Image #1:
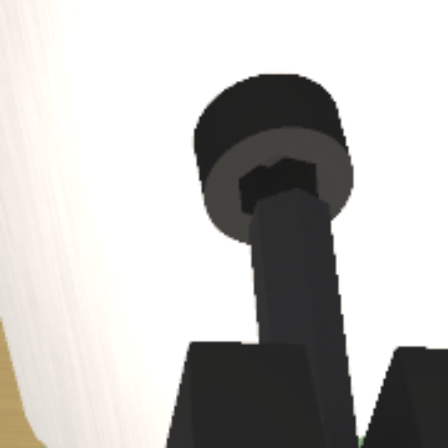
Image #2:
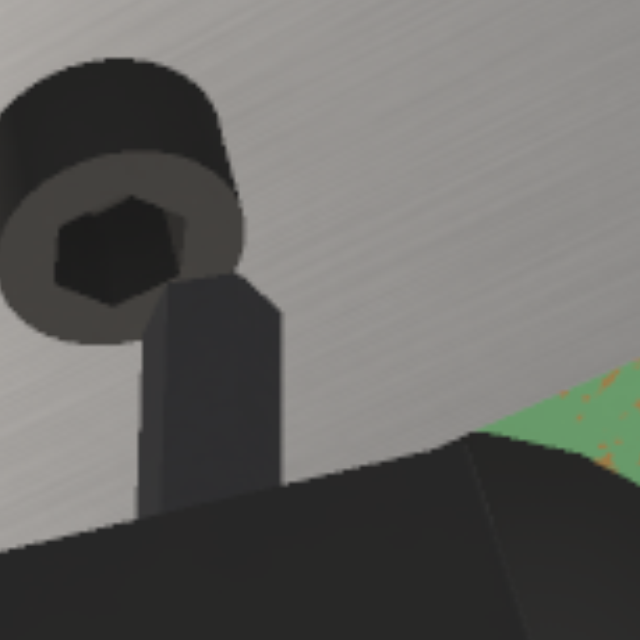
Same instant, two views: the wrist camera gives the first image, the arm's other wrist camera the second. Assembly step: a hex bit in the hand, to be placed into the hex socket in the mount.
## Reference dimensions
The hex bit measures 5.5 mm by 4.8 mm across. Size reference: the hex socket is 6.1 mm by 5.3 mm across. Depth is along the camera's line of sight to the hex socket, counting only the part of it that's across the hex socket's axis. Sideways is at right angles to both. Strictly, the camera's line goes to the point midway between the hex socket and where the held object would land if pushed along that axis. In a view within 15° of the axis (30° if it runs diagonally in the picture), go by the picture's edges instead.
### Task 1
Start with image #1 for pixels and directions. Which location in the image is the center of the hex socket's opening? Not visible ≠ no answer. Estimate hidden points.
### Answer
(278, 188)

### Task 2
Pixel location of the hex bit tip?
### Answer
(287, 213)

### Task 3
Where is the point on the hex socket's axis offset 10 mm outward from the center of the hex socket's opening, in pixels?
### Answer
(298, 278)

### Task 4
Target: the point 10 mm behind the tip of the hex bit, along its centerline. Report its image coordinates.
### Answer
(300, 326)

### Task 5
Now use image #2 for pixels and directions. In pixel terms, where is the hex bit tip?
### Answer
(211, 316)

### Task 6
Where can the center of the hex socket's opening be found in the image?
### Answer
(119, 251)

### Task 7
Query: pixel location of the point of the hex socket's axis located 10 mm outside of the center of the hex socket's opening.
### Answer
(152, 402)

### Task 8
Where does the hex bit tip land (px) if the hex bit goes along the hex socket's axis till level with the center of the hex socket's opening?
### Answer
(187, 217)

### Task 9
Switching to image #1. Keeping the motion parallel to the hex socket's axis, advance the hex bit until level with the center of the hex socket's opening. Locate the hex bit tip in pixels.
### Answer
(274, 153)

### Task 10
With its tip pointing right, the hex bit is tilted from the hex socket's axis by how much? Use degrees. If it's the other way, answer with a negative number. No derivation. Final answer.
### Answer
4.6

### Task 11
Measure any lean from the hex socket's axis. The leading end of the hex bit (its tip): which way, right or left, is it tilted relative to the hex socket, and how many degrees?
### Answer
Right, 4.6°

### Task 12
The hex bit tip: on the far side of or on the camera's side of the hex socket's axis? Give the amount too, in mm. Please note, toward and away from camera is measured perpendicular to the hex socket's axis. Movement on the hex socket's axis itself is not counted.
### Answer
Camera's side, 3.1 mm

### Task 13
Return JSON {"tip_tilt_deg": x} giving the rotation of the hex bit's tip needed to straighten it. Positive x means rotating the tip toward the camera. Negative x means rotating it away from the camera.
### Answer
{"tip_tilt_deg": -7.9}

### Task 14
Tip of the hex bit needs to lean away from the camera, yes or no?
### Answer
Yes

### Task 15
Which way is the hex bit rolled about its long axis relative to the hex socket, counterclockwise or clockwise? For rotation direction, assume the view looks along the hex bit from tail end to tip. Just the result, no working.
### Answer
Clockwise

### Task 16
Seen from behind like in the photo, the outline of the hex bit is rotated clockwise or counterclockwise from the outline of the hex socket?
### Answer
clockwise

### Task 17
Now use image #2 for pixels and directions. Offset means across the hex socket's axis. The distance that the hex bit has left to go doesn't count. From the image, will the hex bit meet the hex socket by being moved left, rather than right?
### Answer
Yes

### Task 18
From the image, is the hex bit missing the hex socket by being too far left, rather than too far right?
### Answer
No
